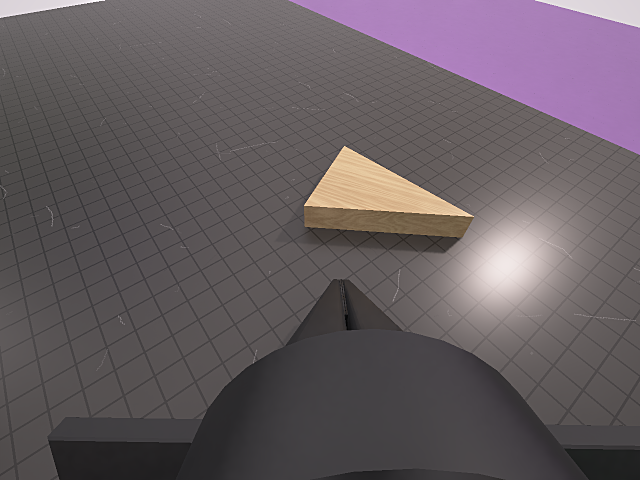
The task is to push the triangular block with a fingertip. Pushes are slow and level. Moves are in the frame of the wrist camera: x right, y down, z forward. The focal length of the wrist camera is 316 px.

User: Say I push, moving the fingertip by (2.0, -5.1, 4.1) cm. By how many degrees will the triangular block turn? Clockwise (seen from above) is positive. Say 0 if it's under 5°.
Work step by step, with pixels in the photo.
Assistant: The push goes from (340, 293) to (369, 198).
In the photo, it goes mostly up.
The center of mass is at (369, 197). Projected to the push's height, it's at (370, 193).
The push's line passes through the center of mass.
Pushing up, through the center of mass, slides it with almost no turn.
Answer: 0

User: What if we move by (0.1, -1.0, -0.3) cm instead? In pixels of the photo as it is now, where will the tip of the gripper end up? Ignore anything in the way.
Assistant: (341, 274)

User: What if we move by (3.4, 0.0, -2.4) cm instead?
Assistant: (428, 303)

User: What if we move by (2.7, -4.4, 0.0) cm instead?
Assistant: (396, 202)

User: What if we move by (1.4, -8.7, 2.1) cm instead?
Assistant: (363, 128)
